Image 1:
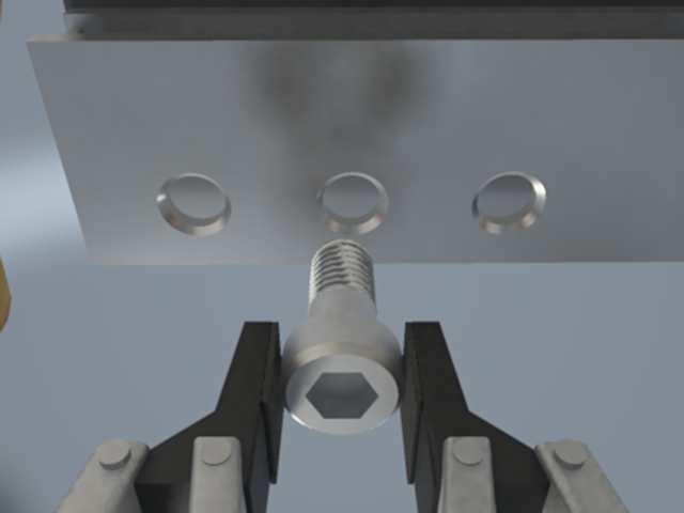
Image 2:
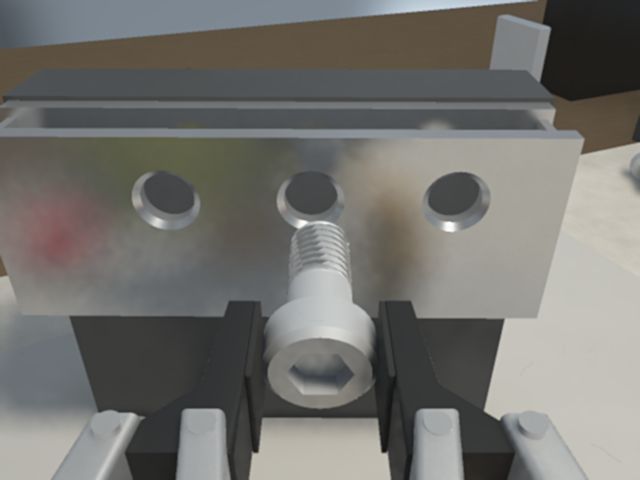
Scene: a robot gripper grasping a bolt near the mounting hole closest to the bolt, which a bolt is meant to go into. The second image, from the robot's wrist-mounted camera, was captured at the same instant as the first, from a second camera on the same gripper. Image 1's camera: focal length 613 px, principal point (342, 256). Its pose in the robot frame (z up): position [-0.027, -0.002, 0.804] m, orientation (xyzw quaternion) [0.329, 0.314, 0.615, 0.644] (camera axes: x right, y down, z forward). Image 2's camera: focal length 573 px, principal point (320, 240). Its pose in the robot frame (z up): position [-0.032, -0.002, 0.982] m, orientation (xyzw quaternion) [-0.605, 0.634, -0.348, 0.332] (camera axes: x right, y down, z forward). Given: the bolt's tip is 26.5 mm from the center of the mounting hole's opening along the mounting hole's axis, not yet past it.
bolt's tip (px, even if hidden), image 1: (342, 263)
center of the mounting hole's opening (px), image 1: (351, 204)
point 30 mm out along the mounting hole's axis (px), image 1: (354, 267)
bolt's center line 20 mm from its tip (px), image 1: (342, 312)
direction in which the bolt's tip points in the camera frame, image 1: [0.00, -0.54, 0.84]
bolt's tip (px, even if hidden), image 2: (319, 243)
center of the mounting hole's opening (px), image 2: (310, 201)
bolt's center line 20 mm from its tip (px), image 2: (319, 291)
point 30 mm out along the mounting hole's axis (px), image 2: (308, 255)
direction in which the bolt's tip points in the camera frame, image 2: [0.00, -0.58, 0.81]
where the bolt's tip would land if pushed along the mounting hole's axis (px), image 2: (320, 197)
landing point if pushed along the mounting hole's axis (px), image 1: (341, 209)
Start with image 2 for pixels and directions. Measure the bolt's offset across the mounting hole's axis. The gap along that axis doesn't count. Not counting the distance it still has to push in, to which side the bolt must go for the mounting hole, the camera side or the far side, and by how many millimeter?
To the far side, 1.7 mm.
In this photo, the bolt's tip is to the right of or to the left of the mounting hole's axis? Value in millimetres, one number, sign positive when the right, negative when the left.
3.0
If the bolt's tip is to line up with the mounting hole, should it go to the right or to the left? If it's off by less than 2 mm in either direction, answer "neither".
left
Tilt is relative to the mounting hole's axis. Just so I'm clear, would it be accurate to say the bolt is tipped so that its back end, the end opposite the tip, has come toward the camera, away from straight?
No
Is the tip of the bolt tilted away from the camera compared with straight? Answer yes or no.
no
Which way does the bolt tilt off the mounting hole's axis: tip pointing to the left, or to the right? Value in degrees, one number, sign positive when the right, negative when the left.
-0.9
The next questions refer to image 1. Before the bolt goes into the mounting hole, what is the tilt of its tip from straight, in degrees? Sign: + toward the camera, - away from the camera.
-3.1°
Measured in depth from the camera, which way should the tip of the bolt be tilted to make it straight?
Toward the camera
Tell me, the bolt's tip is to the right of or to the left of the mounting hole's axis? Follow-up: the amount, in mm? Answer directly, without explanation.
3.1 mm left
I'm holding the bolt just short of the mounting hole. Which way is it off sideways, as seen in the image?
Left.
